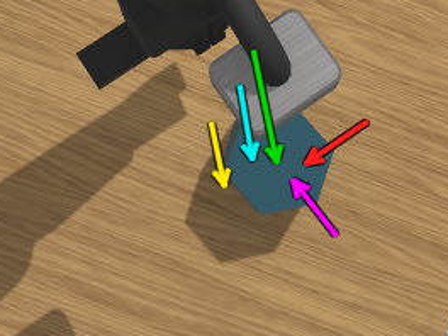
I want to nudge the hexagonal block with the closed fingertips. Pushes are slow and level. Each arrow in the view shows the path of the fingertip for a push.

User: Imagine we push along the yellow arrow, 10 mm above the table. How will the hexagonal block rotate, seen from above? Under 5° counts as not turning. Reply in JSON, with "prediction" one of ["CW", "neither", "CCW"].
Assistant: {"prediction": "CCW"}

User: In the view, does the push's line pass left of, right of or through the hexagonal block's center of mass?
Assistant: Left of it

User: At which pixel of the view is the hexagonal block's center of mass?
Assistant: (275, 160)

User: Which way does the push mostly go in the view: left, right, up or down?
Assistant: down

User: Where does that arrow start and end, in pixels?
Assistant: From (211, 123) to (224, 184)
